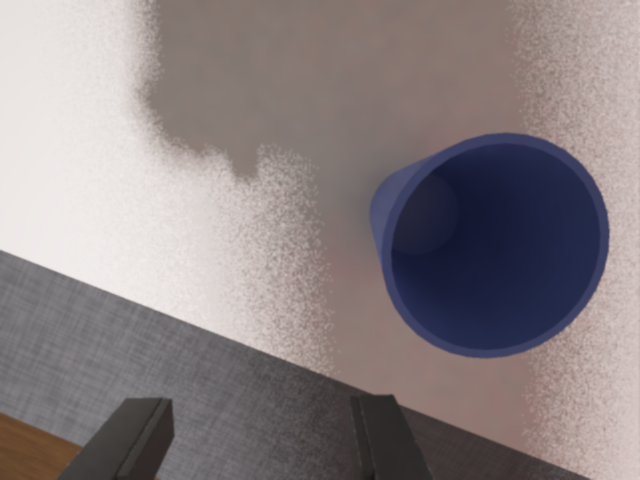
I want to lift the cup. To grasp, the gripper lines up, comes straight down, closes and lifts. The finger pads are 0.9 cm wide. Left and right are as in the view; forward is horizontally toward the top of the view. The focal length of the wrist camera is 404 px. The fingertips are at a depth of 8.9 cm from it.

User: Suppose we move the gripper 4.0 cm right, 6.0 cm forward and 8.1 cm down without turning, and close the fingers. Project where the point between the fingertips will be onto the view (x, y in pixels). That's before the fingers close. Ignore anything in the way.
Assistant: (383, 148)

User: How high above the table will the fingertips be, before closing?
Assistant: 8.6 cm

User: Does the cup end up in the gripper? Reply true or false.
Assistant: false
